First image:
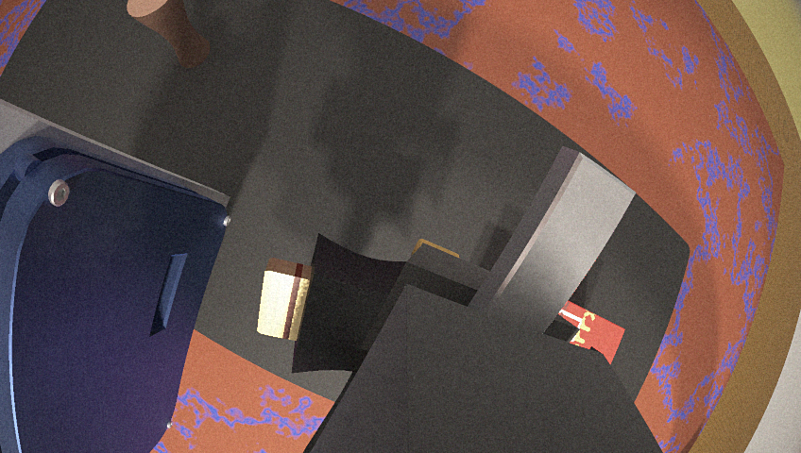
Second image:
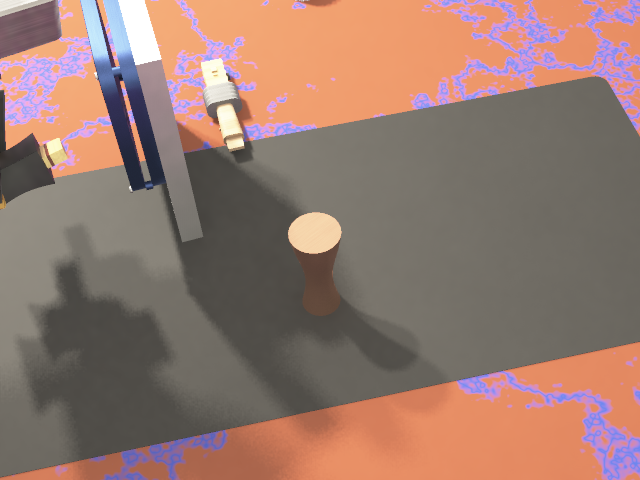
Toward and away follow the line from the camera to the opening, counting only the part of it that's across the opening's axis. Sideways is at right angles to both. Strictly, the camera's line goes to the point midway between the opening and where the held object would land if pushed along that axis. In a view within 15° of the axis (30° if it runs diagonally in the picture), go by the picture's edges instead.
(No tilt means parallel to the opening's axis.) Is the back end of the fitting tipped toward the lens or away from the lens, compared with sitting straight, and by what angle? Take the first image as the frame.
Away from the lens, 4.2°

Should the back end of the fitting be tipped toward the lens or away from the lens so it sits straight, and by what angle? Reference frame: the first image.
Toward the lens, 4.2°

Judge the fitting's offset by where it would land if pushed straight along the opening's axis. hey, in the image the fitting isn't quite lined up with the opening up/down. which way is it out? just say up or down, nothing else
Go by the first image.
up

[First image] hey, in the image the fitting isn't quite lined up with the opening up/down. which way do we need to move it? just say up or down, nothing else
down

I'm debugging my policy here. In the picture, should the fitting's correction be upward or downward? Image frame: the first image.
Downward

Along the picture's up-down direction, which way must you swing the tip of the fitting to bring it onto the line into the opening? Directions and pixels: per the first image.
Upward

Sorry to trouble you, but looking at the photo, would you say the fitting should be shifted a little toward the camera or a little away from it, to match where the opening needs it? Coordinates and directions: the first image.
away
